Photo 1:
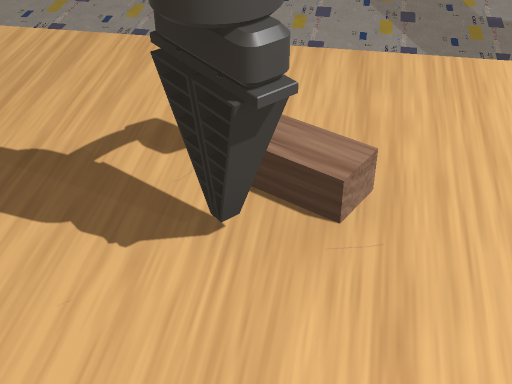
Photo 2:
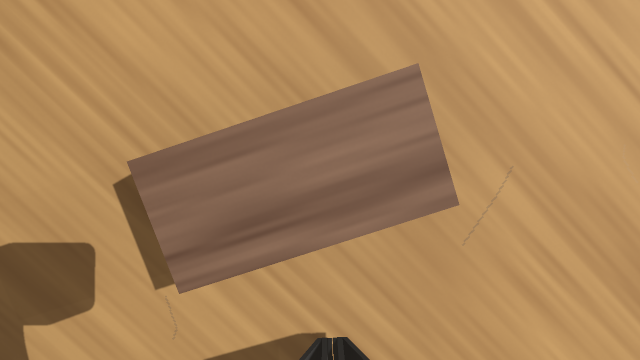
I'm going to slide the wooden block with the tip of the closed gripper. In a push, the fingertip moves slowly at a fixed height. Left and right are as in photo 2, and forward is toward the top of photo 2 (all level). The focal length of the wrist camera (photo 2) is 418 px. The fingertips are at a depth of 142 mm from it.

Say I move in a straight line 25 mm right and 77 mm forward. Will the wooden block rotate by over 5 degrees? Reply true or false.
true
